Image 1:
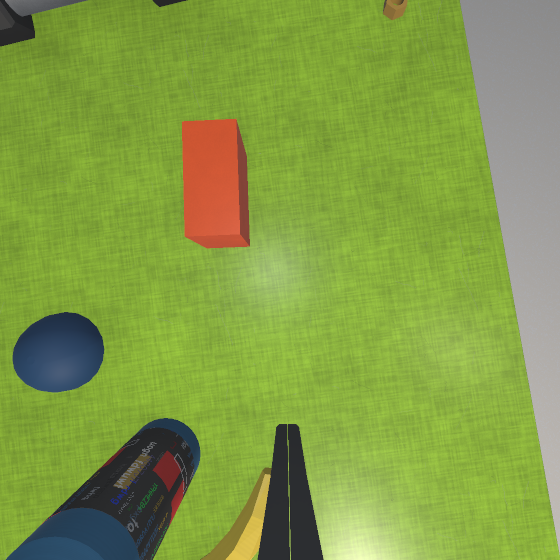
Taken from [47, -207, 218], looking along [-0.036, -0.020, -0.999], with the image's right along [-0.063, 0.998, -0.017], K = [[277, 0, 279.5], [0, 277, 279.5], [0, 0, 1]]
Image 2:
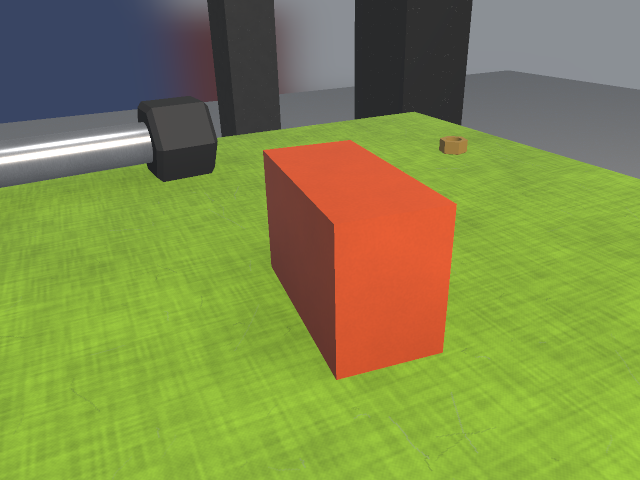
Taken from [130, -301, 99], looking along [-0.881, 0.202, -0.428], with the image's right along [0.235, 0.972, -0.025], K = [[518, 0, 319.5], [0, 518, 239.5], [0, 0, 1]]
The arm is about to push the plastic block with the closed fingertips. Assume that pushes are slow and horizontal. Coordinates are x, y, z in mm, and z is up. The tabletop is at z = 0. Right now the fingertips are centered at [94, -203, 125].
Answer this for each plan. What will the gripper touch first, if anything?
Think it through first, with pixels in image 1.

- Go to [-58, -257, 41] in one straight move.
Path of the gripper's tip: [287, 431] to [219, 124]
Height above the table: 125 mm to 41 mm
After 165 mm, a finger hits the plastic block at [223, 143].
Answer: The plastic block
